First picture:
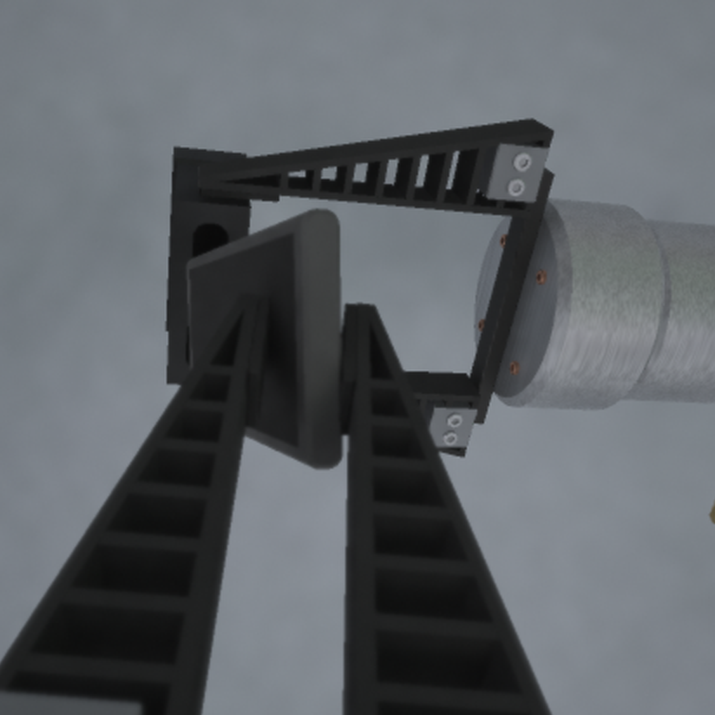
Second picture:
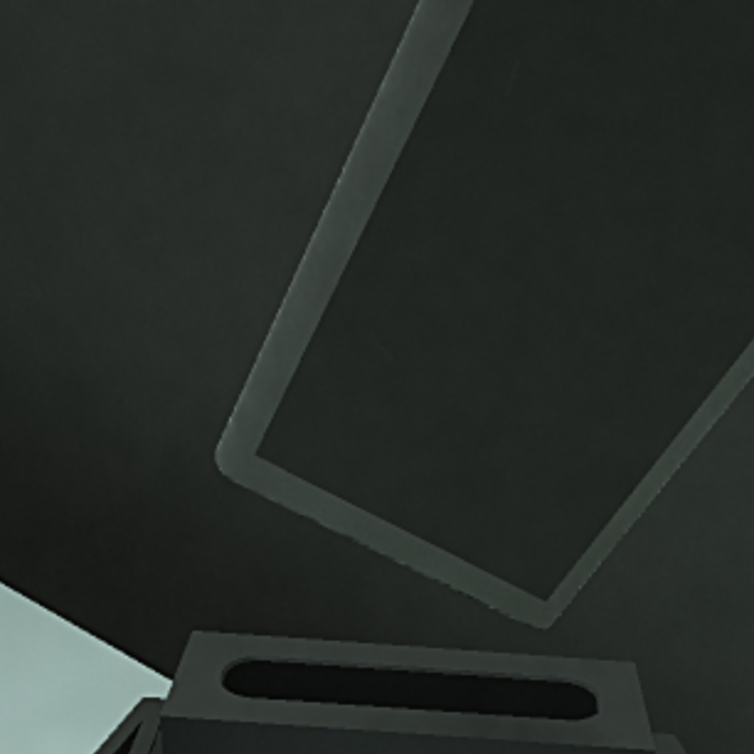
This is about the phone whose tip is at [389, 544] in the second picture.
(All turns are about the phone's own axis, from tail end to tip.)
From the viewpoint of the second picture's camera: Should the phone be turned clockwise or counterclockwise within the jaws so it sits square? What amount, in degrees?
6° clockwise
